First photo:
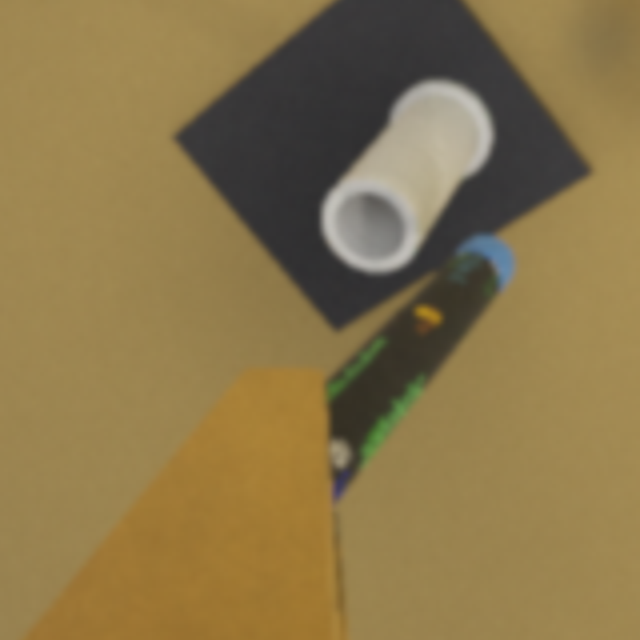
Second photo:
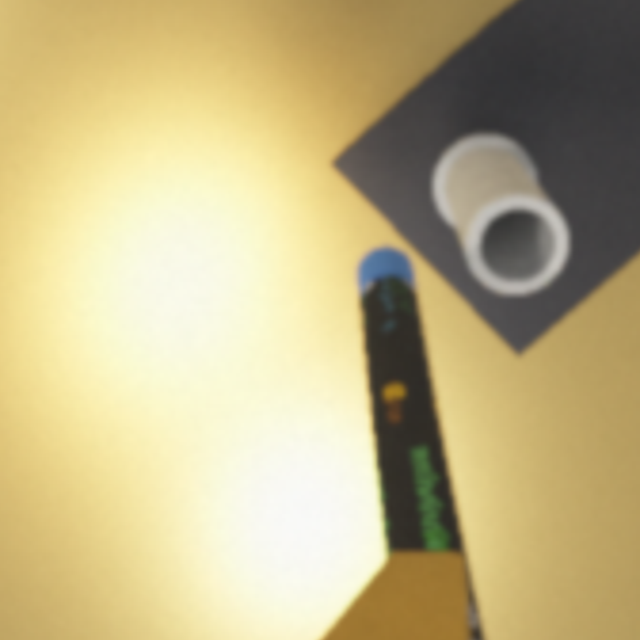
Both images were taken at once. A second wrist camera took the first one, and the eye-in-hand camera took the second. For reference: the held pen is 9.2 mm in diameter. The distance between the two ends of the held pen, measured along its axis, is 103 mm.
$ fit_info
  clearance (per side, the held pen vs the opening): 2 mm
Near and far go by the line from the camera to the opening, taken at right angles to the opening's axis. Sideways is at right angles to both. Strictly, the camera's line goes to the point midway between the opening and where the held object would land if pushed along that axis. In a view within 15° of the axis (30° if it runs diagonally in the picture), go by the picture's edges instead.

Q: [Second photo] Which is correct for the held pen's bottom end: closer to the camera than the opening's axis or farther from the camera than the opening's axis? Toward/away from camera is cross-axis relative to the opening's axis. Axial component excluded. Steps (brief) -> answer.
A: The second photo: leading end at [384, 268], opening at [517, 245]
The first photo: leading end at [488, 261], opening at [369, 227]
Let g be the gap along the axis, d the offset away from the second photo's camera, and s the offset to the right in the second photo
s ≈ -21.9 mm
In the second photo it looks -7.1 mm out along the axis: 0.31 g + 0.93 d + 0.19 s = -7.1
In the first photo it looks -6.9 mm out along the axis: 0.53 g - 0.56 d + 0.63 s = -6.9
Solving: g = 7.2 mm, d = -5.5 mm
Final answer: Closer
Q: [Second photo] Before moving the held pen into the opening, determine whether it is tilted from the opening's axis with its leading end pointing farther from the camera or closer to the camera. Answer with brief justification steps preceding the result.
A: Leading end at [384, 268]
50 mm back along its center line: [412, 469]
If it were straight, that would be at [398, 396]
The difference has a component of 77.5 px farther from the camera
At about 7.63 px/mm, that's 77.5 / 7.63 = 10.2 mm
Its tail end leans asin(10.2 / 50) = 12° that way, so its leading end points closer to the camera
Final answer: Closer
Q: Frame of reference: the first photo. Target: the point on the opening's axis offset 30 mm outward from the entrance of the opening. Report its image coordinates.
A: [306, 313]
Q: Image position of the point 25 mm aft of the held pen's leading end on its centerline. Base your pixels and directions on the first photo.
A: [446, 308]
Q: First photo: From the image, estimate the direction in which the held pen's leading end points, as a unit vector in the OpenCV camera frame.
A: [0.24, -0.28, 0.93]
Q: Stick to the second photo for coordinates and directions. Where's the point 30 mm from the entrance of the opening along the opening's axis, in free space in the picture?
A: [549, 303]
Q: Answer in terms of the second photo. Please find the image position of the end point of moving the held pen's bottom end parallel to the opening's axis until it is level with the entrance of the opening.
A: [383, 255]
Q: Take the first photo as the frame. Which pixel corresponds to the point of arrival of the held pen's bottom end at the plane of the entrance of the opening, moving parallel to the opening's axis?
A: [498, 242]
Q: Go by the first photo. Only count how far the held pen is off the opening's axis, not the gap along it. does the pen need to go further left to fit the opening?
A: yes
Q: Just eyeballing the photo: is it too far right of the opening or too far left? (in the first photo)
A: It's too far right.
